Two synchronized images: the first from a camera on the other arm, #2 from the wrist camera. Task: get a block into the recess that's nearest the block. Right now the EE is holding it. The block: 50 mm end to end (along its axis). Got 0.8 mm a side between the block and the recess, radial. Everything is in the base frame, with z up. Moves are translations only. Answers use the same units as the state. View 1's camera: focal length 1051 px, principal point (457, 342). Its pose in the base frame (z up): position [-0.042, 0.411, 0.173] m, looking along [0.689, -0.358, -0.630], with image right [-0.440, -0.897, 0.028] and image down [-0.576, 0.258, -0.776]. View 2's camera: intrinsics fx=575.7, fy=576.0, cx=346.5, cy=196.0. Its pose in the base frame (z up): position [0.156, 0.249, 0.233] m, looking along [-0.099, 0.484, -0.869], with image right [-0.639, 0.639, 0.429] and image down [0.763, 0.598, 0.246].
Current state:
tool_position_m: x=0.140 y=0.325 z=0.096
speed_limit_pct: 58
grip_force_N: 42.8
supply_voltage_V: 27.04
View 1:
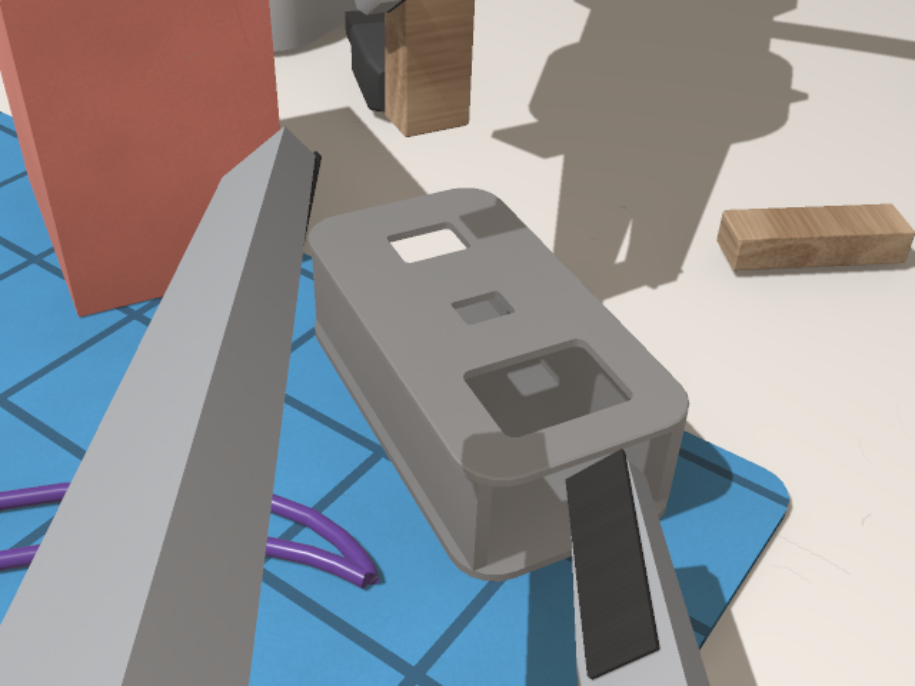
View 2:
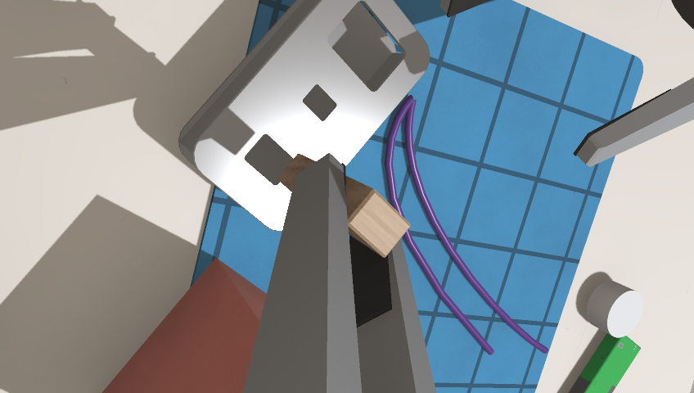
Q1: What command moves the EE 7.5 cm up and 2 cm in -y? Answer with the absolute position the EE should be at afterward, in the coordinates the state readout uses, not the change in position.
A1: x=0.140 y=0.305 z=0.171
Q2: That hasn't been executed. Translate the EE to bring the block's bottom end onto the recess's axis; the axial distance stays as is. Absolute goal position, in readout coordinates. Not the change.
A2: x=0.140 y=0.324 z=0.096
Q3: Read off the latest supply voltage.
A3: 27.04 V
